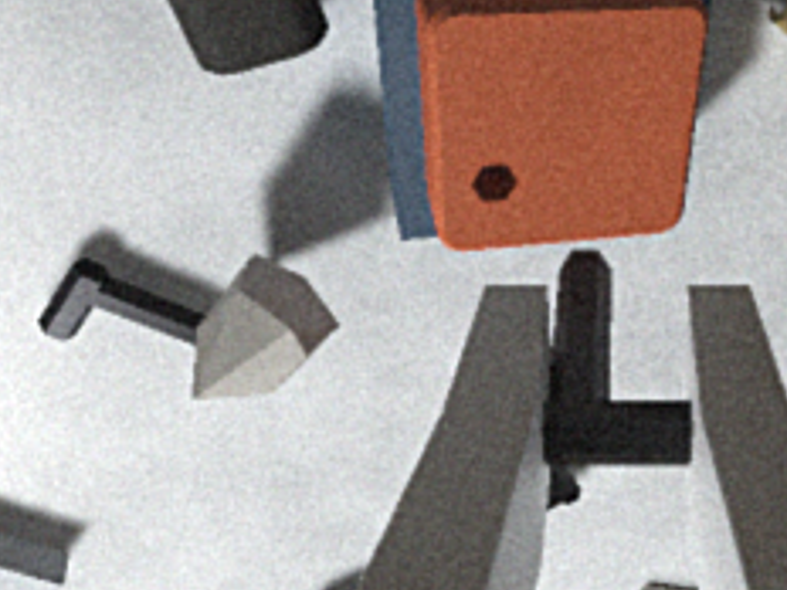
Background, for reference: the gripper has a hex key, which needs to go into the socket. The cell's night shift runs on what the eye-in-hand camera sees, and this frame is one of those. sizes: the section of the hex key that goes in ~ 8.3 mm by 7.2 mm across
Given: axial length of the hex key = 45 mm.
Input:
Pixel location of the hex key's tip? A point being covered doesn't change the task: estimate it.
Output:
[585, 267]
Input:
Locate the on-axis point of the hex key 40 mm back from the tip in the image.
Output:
[577, 429]
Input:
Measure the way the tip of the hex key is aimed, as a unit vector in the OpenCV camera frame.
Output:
[0.00, -0.60, 0.80]
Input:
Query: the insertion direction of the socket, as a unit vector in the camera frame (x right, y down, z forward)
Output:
[-0.26, -0.65, 0.71]
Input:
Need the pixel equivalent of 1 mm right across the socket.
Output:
5.3
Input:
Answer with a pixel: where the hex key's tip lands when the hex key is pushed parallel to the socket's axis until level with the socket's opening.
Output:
[536, 149]
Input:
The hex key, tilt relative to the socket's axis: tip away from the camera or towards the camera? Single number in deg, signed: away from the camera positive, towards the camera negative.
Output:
10
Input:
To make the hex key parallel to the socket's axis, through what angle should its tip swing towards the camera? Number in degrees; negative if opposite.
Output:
10
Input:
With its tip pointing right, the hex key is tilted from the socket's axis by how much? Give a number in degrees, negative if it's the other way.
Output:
13
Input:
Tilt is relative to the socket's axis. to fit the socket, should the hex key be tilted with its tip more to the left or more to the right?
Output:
left
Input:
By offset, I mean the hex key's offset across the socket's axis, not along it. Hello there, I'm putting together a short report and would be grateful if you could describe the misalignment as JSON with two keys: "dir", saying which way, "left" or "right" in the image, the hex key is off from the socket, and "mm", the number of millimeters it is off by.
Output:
{"dir": "right", "mm": 9.5}
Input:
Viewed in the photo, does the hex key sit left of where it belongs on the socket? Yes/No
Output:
No
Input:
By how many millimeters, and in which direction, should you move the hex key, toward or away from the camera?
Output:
3.7 mm away from the camera
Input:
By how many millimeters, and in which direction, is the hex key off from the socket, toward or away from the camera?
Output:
3.7 mm toward the camera
